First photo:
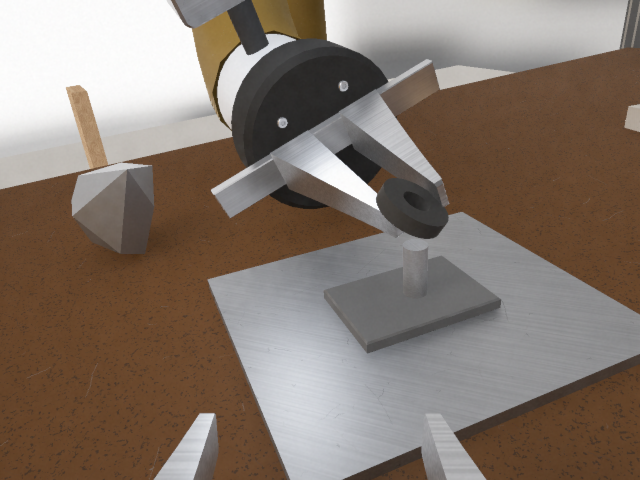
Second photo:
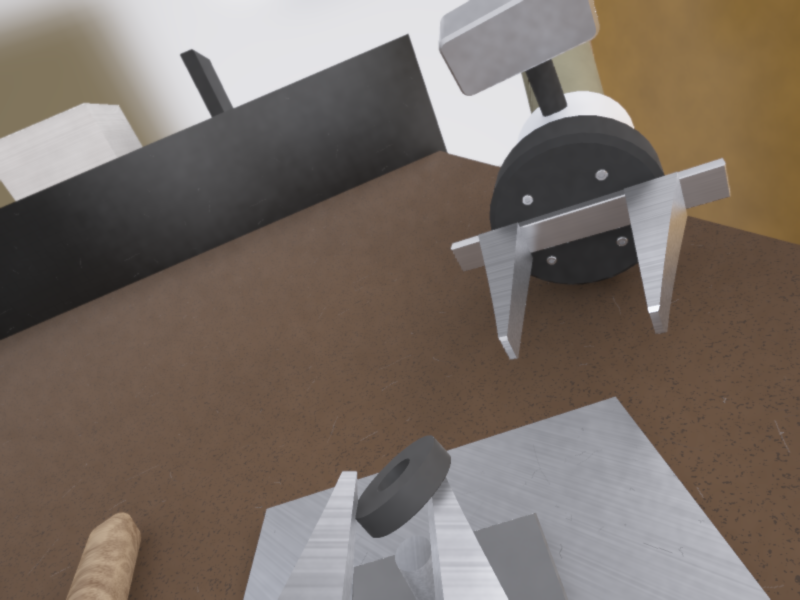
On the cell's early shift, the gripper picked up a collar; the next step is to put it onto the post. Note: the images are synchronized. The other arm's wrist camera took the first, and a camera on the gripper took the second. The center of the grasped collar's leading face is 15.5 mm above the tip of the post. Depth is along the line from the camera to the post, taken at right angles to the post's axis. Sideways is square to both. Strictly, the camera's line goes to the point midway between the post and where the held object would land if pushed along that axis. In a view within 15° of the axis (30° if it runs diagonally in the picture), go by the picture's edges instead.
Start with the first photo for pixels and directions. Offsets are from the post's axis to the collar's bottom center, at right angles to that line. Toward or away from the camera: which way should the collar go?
Away from the camera

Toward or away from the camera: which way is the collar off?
Toward the camera

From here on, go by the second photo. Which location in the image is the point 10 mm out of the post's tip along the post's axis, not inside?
(398, 526)

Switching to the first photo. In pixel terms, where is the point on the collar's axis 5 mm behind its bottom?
(414, 203)

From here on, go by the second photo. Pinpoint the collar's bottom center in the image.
(411, 494)

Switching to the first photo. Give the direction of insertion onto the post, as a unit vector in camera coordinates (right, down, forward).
[0.08, 0.88, 0.46]

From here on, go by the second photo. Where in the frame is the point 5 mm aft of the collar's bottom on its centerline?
(397, 478)

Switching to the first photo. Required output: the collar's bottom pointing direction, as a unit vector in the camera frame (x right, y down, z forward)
[-0.41, 0.72, 0.56]

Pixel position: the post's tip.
(415, 244)

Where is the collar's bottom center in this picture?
(407, 214)

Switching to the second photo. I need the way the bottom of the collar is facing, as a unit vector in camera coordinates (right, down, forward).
[0.67, 0.74, -0.01]

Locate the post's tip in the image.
(413, 552)

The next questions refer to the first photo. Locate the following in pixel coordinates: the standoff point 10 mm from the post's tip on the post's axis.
(415, 221)

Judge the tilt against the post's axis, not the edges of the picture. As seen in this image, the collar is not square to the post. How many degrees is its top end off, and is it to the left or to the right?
30 degrees, to the right

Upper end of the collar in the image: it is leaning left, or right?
right

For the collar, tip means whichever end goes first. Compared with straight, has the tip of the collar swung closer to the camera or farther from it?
farther

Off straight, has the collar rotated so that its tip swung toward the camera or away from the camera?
Away from the camera

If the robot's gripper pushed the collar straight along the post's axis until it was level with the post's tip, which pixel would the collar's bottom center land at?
(407, 251)

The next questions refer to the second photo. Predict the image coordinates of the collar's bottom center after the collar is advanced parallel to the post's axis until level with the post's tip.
(432, 536)
